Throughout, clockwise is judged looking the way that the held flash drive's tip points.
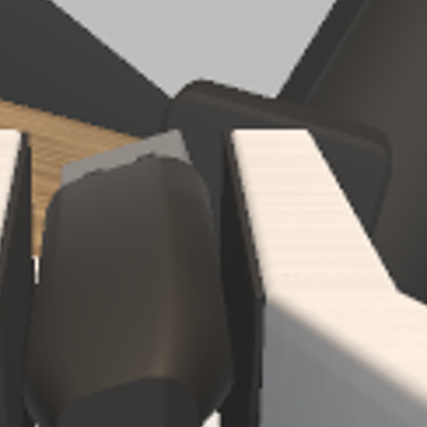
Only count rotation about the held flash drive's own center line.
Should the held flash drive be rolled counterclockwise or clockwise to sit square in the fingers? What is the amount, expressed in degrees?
Clockwise, 18°
